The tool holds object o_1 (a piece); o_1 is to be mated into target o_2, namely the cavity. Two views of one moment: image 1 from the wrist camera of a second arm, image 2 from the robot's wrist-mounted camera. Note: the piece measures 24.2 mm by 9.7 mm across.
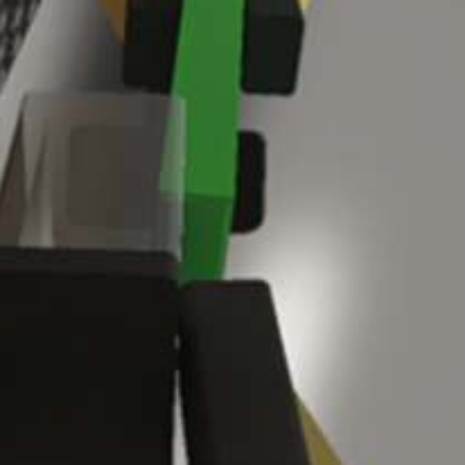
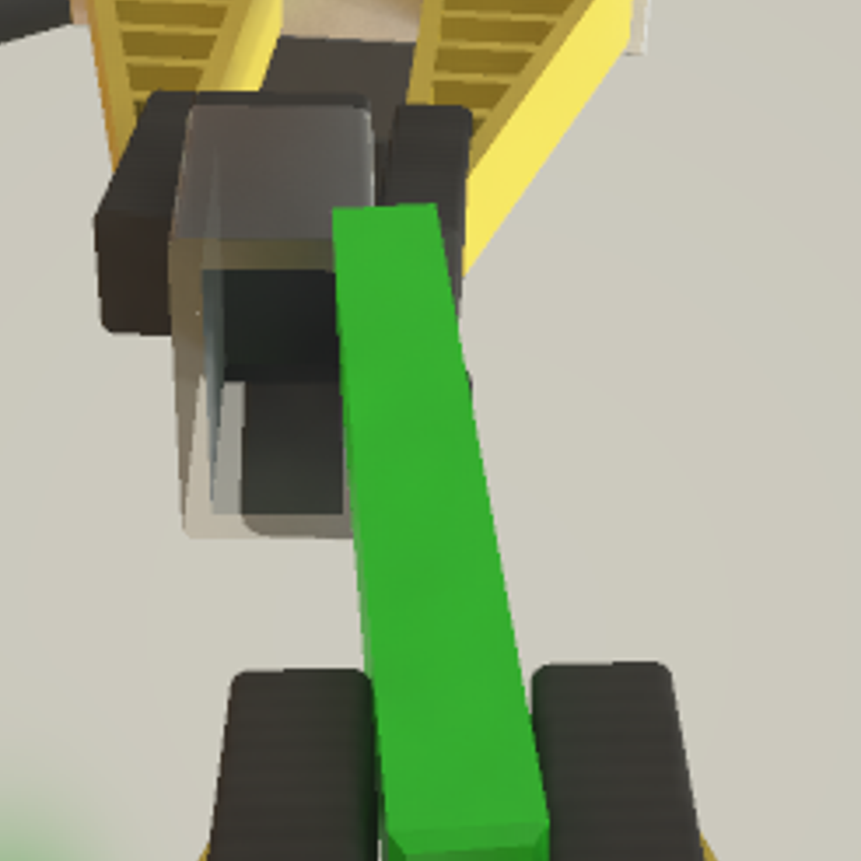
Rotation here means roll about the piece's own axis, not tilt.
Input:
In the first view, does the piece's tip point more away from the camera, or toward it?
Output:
toward
